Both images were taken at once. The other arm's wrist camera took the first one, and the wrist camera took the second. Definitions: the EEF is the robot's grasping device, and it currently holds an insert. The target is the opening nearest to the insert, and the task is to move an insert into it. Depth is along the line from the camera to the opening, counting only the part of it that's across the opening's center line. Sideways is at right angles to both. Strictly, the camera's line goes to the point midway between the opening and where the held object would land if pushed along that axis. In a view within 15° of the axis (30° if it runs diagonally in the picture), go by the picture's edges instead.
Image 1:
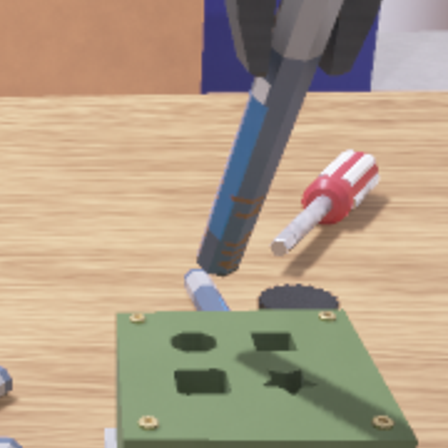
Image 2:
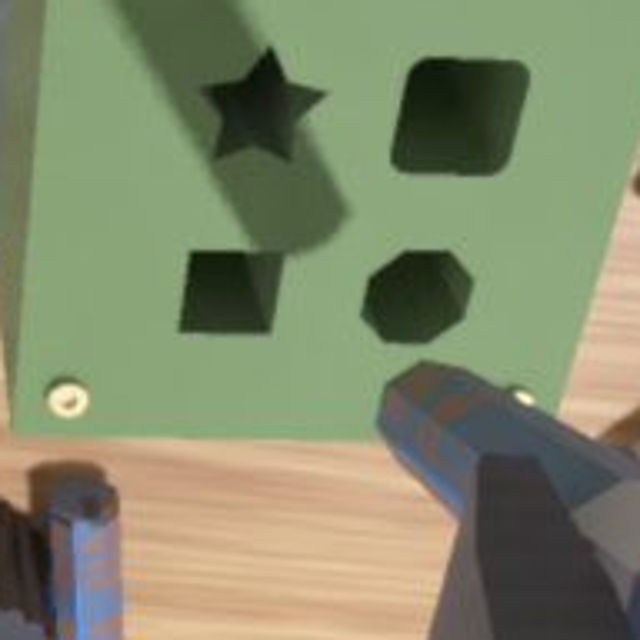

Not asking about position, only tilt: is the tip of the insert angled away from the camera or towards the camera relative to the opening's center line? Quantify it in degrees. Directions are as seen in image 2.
Away, 27 degrees
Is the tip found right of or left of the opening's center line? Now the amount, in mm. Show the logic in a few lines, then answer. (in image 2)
Tip at x=430, y=414, opening at x=417, y=297
Gap along the axis ≈ 21.7 mm
Pushed straight in, it lands at x=374, y=293
Its miss has a component of 36.4 px left
Scale that way ≈ 10.0 px/mm
Offset = 36.4 / 10.0 = 3.6 mm
So: Left, 3.6 mm
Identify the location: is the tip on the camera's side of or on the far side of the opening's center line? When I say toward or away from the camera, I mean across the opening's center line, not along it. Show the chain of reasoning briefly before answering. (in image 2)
Image 2: tip at x=430, y=414, opening at x=417, y=297
Image 1: tip at x=217, y=261, opening at x=193, y=342
Let g be the gap along the axis, d the offset away from image 2's camera, and s the offset to the right in image 2
s ≈ -3.6 mm
In image 2 it looks 10.2 mm out along the axis: 0.58 g + 0.82 d + 0.01 s = 10.2
In image 1 it looks 19.3 mm out along the axis: 0.89 g + 0.35 d - 0.28 s = 19.3
Solving: g = 21.7 mm, d = -2.8 mm
So: Camera's side
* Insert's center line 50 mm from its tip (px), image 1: x=278, y=91
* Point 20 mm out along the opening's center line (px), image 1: x=196, y=268
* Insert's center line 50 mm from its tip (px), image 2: x=583, y=528
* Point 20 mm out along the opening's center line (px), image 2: x=472, y=409
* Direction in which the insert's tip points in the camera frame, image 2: [0.02, -0.16, 0.99]
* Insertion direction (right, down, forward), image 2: [-0.09, -0.58, 0.81]
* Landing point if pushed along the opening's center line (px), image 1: x=212, y=342
